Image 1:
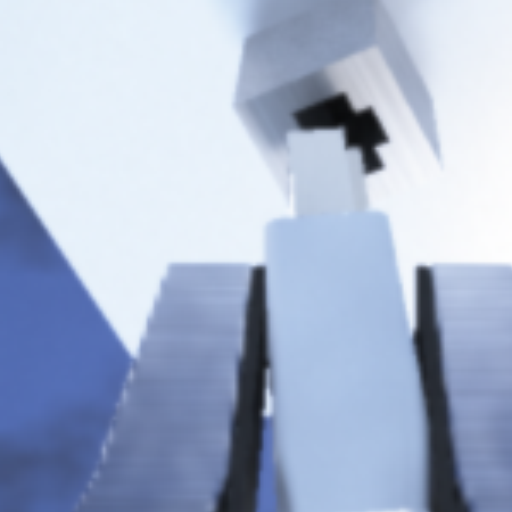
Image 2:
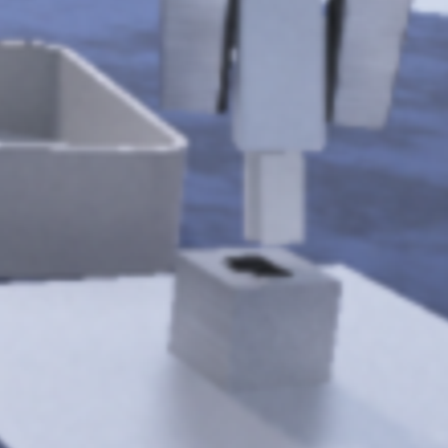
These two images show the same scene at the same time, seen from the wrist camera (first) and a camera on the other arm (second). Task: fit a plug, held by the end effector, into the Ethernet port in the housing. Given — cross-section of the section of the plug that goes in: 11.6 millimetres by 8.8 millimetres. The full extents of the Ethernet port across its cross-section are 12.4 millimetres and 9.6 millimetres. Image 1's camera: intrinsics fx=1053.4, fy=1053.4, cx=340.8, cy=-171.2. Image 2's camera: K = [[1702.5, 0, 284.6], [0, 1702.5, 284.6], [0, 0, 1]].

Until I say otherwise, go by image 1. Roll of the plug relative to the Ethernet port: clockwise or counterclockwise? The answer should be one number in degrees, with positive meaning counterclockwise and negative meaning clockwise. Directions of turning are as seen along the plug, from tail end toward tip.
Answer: -26
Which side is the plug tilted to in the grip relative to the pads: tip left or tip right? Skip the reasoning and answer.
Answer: left
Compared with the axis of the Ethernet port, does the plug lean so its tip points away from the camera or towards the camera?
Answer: towards
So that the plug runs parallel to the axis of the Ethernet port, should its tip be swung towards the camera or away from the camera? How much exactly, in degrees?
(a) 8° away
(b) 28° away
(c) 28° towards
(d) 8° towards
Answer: a
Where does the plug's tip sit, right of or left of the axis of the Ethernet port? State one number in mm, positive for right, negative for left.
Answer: -3
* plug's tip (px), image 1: (314, 165)
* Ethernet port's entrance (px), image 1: (339, 140)
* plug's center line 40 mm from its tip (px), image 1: (353, 491)
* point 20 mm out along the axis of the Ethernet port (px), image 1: (339, 248)
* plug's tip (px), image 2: (279, 239)
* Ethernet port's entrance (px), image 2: (258, 266)
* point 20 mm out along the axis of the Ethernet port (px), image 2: (271, 147)
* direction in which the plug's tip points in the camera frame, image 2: [0.01, 0.99, 0.14]
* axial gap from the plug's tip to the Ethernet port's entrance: 5 mm
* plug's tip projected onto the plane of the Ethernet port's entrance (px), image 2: (276, 266)
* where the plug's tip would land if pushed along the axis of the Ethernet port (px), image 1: (315, 143)
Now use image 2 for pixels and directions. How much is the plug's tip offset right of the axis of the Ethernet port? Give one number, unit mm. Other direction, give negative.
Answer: 3
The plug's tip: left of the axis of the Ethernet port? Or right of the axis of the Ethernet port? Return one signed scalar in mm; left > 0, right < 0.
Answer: -3
